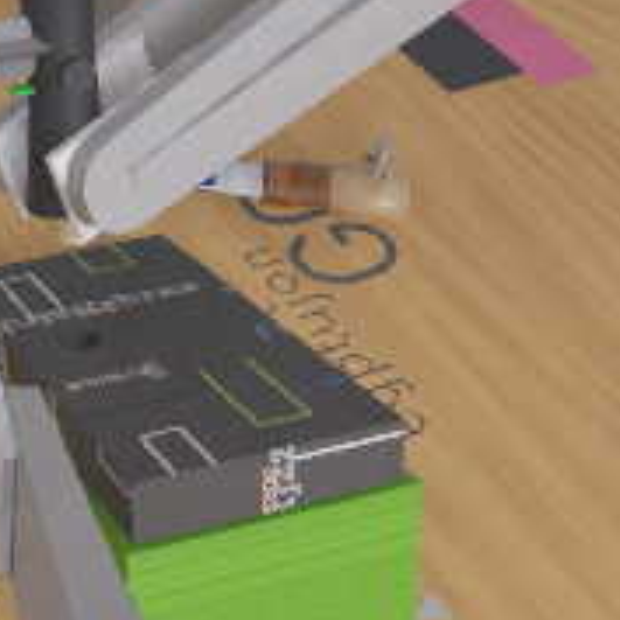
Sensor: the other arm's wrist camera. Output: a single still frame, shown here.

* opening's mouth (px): [80, 341]
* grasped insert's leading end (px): [73, 239]
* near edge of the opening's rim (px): [81, 350]
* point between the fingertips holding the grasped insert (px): [34, 190]
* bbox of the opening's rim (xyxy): [59, 332, 101, 350]
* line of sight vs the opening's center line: 65.5 degrees
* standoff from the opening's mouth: 16.2 mm
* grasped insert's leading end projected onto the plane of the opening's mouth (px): [80, 341]
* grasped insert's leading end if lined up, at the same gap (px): [73, 239]
